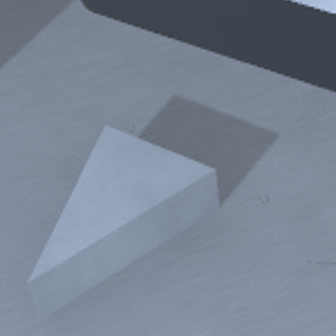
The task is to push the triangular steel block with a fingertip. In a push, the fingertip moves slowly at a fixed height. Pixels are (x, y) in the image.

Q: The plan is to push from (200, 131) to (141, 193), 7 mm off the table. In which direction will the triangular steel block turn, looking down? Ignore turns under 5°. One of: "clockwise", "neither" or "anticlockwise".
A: neither
